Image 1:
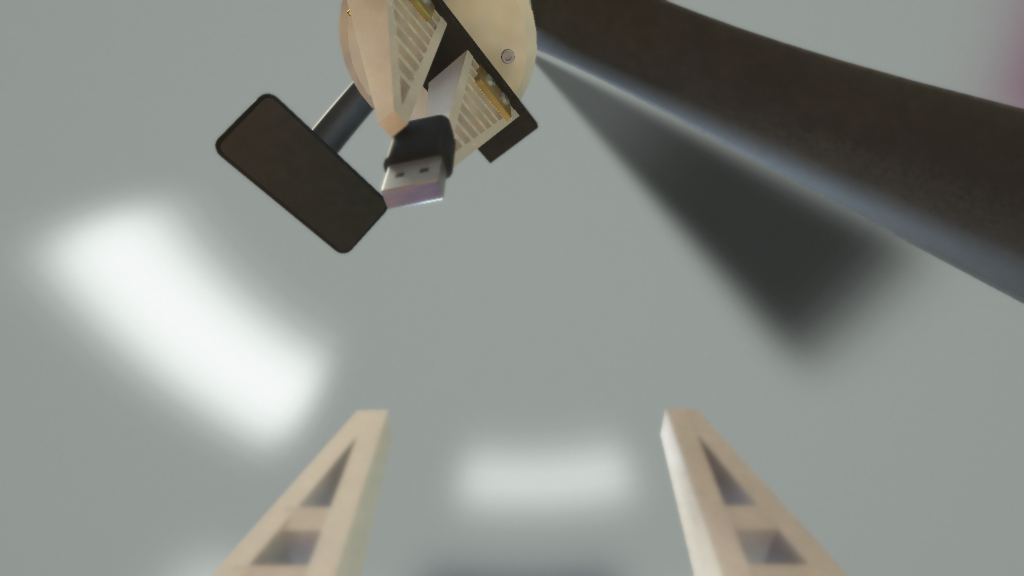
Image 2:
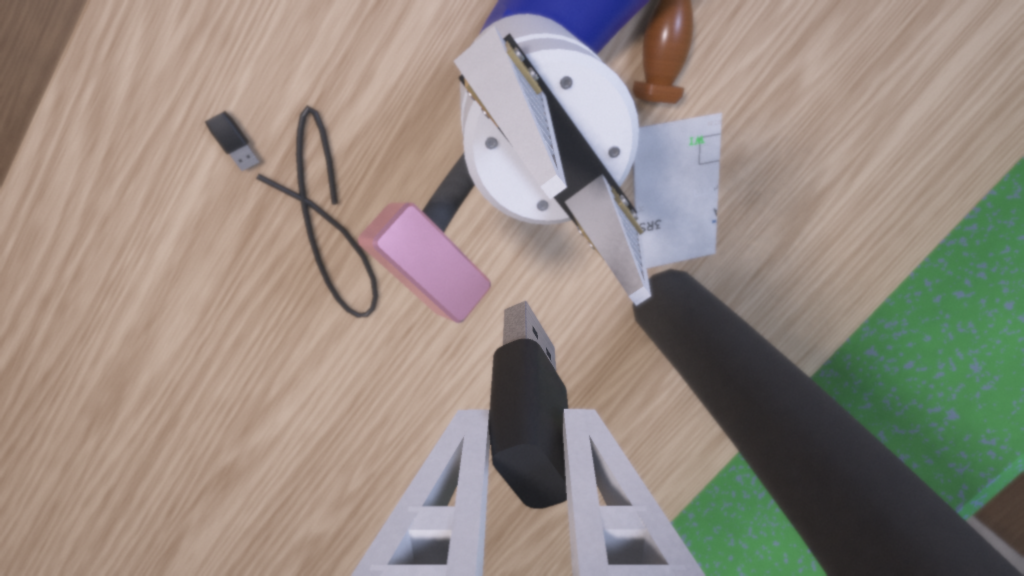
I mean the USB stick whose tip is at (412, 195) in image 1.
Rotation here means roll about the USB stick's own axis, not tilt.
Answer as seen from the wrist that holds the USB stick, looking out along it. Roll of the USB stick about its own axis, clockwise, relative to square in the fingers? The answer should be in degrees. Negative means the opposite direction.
-27

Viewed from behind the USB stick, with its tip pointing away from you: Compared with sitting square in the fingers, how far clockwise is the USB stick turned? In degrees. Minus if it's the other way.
-27
